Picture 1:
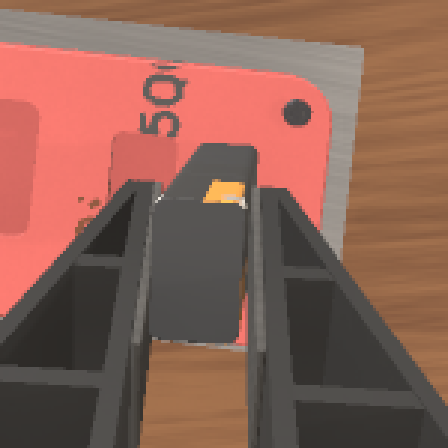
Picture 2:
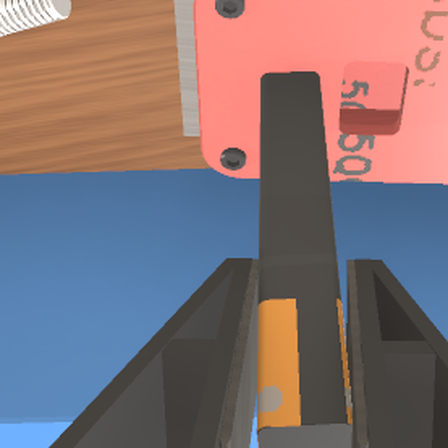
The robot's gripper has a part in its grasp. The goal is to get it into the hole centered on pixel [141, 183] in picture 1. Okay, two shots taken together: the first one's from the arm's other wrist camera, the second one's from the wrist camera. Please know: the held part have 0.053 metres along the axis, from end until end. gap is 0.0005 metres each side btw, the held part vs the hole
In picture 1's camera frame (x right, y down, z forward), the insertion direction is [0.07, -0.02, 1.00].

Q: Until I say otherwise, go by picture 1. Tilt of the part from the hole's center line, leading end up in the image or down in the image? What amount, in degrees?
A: 0 degrees
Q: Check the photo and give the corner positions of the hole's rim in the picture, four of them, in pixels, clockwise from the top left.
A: [113, 130], [179, 138], [168, 237], [103, 229]
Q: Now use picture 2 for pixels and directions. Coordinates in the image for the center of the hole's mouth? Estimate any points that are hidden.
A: [372, 99]
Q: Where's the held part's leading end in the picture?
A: [291, 107]
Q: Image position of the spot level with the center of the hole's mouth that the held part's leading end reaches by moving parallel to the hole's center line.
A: [291, 100]
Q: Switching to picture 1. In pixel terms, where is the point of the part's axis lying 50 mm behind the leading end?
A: [198, 264]
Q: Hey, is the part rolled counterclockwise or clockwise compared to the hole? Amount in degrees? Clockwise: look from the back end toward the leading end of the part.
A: Counterclockwise, 3 degrees
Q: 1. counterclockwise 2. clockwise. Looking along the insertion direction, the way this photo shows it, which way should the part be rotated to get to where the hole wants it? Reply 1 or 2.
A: 2
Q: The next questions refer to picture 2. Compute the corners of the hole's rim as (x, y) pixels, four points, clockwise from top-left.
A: [344, 60], [410, 62], [398, 136], [337, 134]
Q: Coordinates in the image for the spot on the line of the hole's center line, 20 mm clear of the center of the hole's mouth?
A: [383, 195]
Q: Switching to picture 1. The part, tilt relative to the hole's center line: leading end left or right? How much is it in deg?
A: Right, 2 degrees
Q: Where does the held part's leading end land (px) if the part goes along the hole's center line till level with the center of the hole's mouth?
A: [225, 189]
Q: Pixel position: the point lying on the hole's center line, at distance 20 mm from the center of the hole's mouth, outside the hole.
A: [126, 204]
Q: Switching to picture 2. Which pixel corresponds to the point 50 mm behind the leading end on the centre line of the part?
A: [304, 430]
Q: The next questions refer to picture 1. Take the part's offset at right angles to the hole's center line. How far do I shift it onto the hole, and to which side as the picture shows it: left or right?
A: 13 mm to the left
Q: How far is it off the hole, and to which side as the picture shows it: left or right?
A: 13 mm to the right
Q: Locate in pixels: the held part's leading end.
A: [225, 191]
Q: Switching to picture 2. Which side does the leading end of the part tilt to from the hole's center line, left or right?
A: Left
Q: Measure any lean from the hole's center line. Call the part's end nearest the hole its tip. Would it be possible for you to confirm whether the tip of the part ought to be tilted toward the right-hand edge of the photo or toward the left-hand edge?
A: It ought to be tilted toward the right-hand edge.
